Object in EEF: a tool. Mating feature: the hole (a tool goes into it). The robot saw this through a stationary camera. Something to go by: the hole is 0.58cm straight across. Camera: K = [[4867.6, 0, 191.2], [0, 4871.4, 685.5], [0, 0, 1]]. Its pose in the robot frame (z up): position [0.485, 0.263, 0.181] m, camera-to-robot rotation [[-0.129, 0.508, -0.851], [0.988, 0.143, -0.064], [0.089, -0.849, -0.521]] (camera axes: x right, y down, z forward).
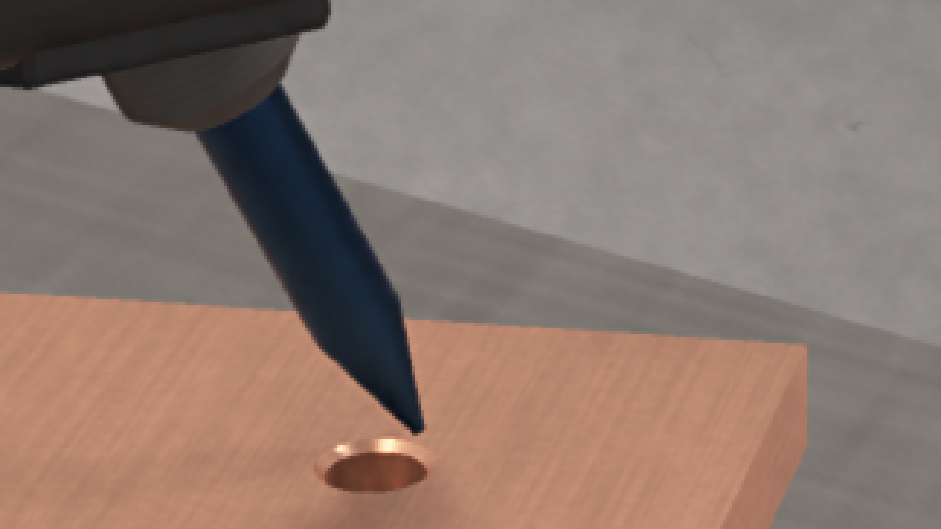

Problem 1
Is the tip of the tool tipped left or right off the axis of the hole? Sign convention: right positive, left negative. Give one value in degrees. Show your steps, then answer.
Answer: Tip at [419, 430]
20 mm back along its center line: [258, 145]
If it were straight, that would be at [401, 97]
The difference has a component of 144.9 px left
At about 18.51 px/mm, that's 144.9 / 18.51 = 7.8 mm
Its rear end leans asin(7.8 / 20) = 23° that way, so its tip points right
So: 23
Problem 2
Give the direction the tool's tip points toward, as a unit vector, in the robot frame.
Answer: [-0.10, 0.53, -0.85]
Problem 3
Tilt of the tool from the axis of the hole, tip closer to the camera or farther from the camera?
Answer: farther
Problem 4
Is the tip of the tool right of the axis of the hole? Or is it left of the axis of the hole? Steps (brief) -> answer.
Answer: Tip at [419, 430], hole at [374, 465]
Gap along the axis ≈ 1.1 mm
Pushed straight in, it lands at [419, 447]
Its miss has a component of 46.0 px right
Scale that way ≈ 17.88 px/mm
Offset = 46.0 / 17.88 = 2.6 mm
So: right
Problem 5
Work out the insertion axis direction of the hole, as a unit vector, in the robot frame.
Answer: [0.03, 0.16, -0.99]
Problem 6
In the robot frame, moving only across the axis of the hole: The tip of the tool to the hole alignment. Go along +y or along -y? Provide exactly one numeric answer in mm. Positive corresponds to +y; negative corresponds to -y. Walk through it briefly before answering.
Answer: Move right ≈ -2.6 mm, along [-0.12, 0.98, 0.16]
Move farther from the camera ≈ -2.0 mm, along [-0.99, -0.11, -0.05]
y: -2.6 × 0.98 + -2.0 × -0.11 = -2.3 mm
So: -2.3
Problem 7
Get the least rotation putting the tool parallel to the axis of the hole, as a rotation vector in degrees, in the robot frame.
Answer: [-22, -7, -2]
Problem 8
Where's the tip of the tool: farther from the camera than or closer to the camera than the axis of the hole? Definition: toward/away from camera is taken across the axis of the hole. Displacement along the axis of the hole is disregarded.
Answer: farther
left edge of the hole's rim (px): [323, 468]
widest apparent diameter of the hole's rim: 102 px
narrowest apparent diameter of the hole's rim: 45 px
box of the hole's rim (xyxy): [323, 443, 425, 488]
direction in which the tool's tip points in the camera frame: [0.46, 0.74, 0.49]
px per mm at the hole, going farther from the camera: 7.9
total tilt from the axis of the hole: 23 degrees
